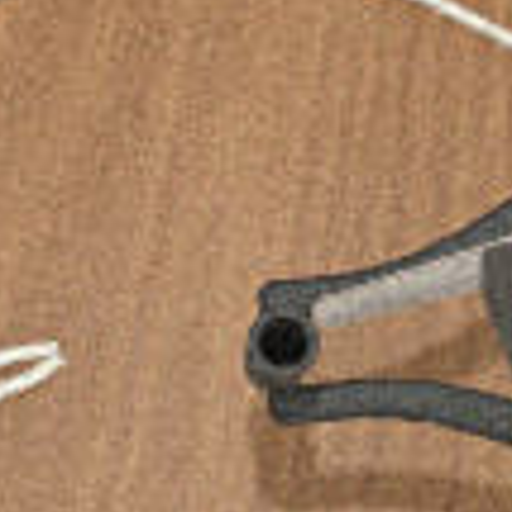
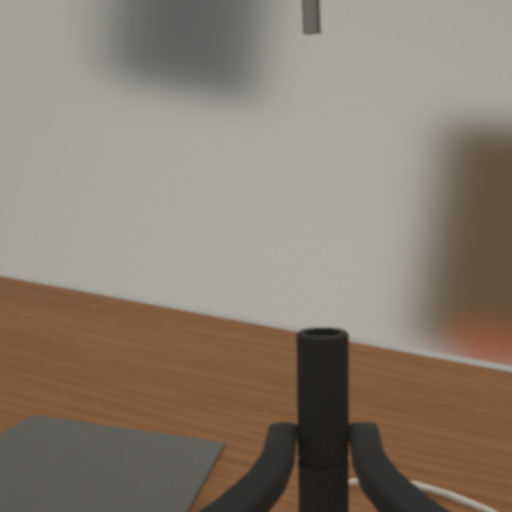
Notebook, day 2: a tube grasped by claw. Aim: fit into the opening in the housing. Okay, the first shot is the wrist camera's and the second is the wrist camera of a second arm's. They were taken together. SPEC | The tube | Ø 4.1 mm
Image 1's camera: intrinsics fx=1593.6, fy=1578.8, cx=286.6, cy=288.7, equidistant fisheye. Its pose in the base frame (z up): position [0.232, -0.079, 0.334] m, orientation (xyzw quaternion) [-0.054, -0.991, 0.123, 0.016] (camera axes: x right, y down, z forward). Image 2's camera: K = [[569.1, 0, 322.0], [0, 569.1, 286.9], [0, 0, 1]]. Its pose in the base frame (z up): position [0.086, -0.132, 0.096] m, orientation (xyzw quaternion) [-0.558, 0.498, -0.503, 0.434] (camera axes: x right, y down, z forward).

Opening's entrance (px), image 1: (283, 342)
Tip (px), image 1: (328, 312)
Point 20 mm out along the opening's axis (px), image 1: (288, 332)
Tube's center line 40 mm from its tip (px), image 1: (441, 279)
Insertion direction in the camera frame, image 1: [-0.04, 0.11, 0.99]
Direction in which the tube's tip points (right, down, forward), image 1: [-0.27, 0.10, 0.96]
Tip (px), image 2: (312, 33)
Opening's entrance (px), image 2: (322, 332)
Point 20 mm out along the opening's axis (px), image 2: (322, 249)
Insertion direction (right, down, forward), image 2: [0.01, 0.99, 0.13]
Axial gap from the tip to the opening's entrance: 68.1 mm
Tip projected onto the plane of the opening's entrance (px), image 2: (314, 334)
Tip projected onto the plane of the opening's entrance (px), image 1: (302, 351)

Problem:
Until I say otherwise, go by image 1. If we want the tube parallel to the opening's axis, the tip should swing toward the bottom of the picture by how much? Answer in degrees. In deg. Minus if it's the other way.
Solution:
0.5

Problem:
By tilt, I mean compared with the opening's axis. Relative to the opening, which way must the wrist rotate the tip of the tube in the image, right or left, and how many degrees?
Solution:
Right, 13.3 degrees

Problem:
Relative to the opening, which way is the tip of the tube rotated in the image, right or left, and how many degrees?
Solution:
Left, 13.3 degrees

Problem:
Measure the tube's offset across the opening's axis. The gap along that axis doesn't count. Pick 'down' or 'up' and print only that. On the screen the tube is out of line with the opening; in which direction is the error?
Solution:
down

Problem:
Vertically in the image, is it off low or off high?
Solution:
Low

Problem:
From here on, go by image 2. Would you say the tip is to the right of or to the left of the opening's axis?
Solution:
Left

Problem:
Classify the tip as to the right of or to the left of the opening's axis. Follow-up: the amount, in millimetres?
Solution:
Left, 2.0 mm
